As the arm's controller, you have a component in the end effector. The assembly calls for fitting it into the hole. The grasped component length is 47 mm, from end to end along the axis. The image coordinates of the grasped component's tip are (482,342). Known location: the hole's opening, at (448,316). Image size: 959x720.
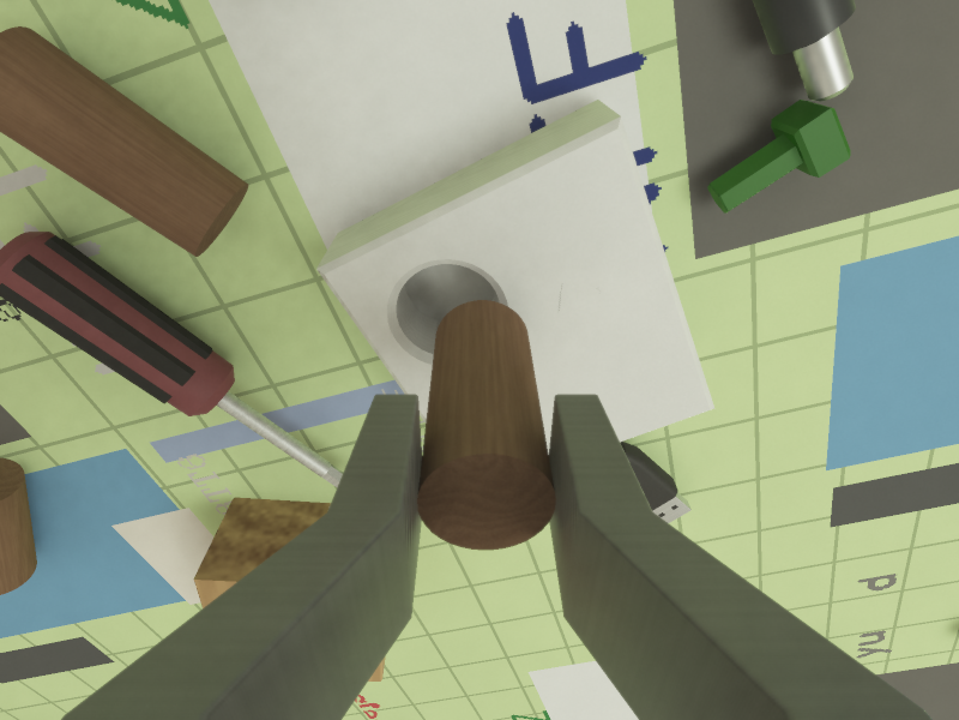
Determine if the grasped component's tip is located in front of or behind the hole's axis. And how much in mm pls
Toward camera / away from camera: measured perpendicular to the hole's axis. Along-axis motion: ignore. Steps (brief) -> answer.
Tip at (482,342), hole at (448,316)
Gap along the axis ≈ 6.8 mm
Pushed straight in, it lands at (481,327)
Its miss has a component of 9.5 px away from the viewer
Scale that way ≈ 3.77 px/mm
Offset = 9.5 / 3.77 = 2.5 mm
Answer: behind, 2.5 mm
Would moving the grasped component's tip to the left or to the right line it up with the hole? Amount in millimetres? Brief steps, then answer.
Tip at (482,342), hole at (448,316)
Gap along the axis ≈ 6.8 mm
Pushed straight in, it lands at (481,327)
Its miss has a component of 33.8 px to the right
Scale that way ≈ 4.3 px/mm
Offset = 33.8 / 4.3 = 7.9 mm
Answer: left, 7.9 mm
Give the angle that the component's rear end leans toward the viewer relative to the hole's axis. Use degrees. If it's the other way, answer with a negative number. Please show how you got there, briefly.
If it were straight, the component would be seen about 31° from end-on
It's seen about 31° from end-on
Its rear end leans 31 - 31 = 0°
Answer: 0
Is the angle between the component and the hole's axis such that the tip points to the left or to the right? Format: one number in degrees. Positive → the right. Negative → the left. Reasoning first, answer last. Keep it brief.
Tip at (482,342)
30 mm back along its center line: (484,429)
If it were straight, that would be at (484,429)
The difference has a component of 0.2 px to the right
At about 5.64 px/mm, that's 0.2 / 5.64 = 0.0 mm
Its rear end leans asin(0.0 / 30) = 0° that way
Answer: 0
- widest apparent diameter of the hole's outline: 106 px
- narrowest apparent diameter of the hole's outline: 92 px
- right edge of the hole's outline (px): (500,318)
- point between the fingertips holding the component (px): (485,447)
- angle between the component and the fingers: 1 deg
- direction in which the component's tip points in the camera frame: [-0.01, -0.55, 0.84]
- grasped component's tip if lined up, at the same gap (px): (446,331)
